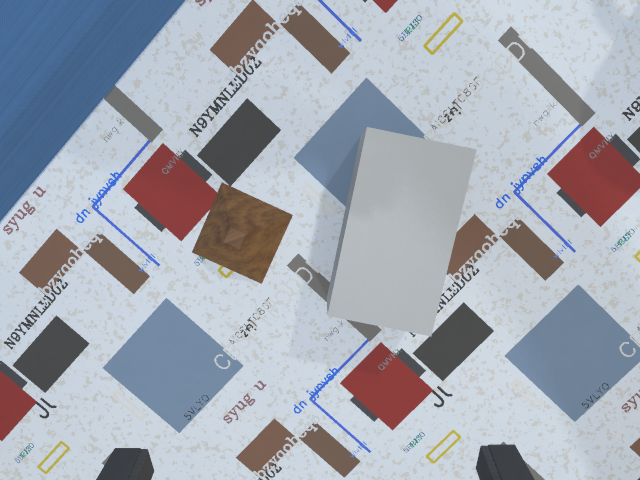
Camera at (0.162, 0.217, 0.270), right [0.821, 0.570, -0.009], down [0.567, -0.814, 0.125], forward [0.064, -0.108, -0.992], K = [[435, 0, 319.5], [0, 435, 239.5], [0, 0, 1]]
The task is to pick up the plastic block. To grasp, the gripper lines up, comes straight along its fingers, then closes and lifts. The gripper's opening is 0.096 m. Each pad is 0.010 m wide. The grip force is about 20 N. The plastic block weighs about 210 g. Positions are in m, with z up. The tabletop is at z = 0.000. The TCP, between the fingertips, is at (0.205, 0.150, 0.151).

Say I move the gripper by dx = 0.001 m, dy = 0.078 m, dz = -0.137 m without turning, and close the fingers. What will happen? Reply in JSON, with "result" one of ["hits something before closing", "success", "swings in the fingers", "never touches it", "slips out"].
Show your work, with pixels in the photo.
Open fingertips: (315, 214) and (478, 211)
Their height above the table: 0.014 m
Way in: clear.
The fingers overlap it by 0.029 m from their tips.
Width at the pads: 0.062 m
Once gripped, the pads press on it about 10° from head-on.
Weight: about 210 g
Center of mass: (394, 230)
The pads can hold that.
Answer: {"result": "success"}
